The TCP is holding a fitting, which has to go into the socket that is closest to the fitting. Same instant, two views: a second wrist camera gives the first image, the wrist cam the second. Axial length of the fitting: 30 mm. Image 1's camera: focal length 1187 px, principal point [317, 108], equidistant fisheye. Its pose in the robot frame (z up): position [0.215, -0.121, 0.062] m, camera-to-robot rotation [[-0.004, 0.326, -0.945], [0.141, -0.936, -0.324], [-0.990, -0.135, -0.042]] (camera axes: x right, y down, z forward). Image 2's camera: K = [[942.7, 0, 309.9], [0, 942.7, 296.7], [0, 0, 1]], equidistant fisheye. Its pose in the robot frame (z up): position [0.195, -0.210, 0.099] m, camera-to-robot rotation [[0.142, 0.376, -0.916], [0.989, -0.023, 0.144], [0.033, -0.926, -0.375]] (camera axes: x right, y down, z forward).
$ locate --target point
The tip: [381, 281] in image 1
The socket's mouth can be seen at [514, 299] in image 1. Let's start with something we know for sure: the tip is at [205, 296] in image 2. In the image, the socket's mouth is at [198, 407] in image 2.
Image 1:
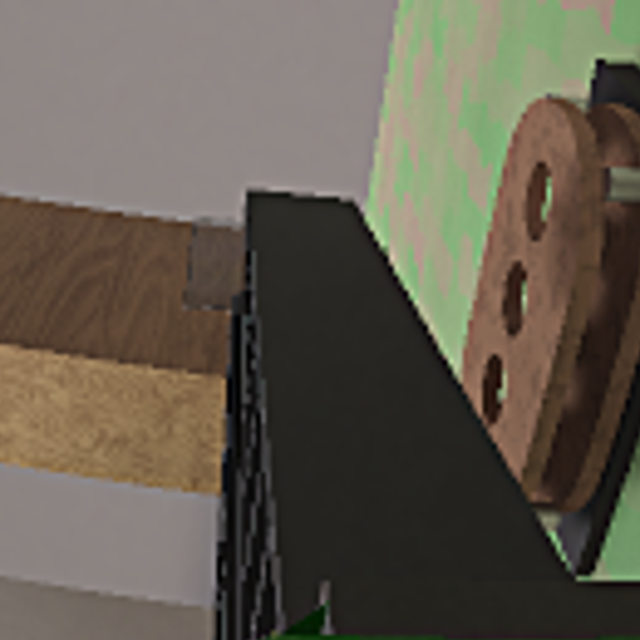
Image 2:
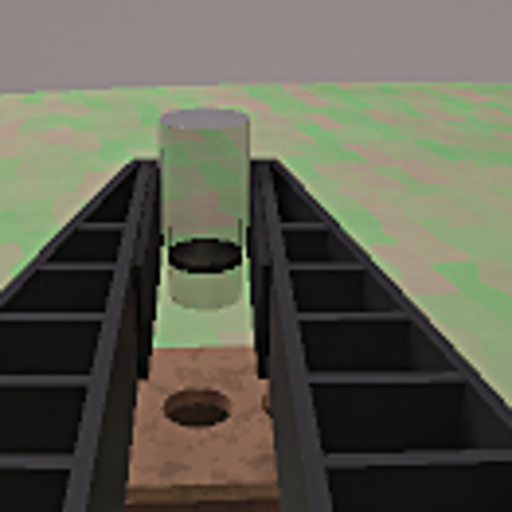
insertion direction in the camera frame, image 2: [-0.05, 0.88, 0.46]
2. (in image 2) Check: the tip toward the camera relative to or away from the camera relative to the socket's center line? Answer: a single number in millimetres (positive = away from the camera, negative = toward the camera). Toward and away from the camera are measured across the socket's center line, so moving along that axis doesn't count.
-0.2
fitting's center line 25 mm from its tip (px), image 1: [221, 264]
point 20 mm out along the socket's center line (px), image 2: [196, 307]
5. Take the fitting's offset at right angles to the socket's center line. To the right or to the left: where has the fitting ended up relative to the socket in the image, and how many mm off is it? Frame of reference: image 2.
To the right, 1.6 mm
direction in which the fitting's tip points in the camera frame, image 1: [0.99, 0.12, 0.07]
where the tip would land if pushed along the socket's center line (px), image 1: [517, 291]
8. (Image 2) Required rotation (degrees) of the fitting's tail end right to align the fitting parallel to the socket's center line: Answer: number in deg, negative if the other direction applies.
+1
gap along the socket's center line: 22.2 mm
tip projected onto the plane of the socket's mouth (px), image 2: [207, 407]
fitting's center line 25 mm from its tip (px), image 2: [204, 148]
